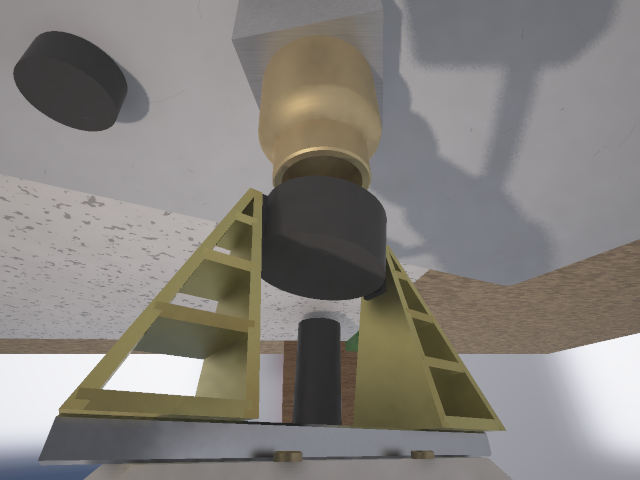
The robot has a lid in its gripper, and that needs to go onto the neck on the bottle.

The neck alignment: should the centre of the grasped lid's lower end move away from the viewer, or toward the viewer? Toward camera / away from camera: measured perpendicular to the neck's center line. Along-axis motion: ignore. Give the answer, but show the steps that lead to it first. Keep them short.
Leading end at (324, 219), neck at (322, 184)
Gap along the axis ≈ 16.5 mm
Pushed straight on, it lands at (323, 181)
Its miss has a component of 2.8 px toward the viewer
Scale that way ≈ 1.74 px/mm
Offset = 2.8 / 1.74 = 1.6 mm
=> Away
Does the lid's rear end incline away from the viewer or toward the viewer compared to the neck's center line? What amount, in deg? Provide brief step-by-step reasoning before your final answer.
If it were straight, the lid would be seen about 57° from end-on
It's seen about 53° from end-on
Its rear end leans 57 - 53 = 4° toward the viewer, so its leading end points away from the viewer
=> 4 deg toward
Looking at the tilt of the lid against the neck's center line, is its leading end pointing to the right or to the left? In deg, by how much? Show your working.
Leading end at (324, 219)
20 mm back along its center line: (316, 270)
If it were straight, that would be at (327, 272)
The difference has a component of 10.3 px to the left
At about 3.21 px/mm, that's 10.3 / 3.21 = 3.2 mm
Its rear end leans asin(3.2 / 20) = 9° that way, so its leading end points to the right
=> 9 deg right
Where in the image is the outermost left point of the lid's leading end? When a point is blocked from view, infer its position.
(265, 214)
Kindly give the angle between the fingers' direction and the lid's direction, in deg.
8
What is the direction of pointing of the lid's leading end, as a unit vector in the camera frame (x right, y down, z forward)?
[0.13, -0.82, 0.55]
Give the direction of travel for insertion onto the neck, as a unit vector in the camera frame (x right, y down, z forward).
[-0.03, -0.87, 0.49]
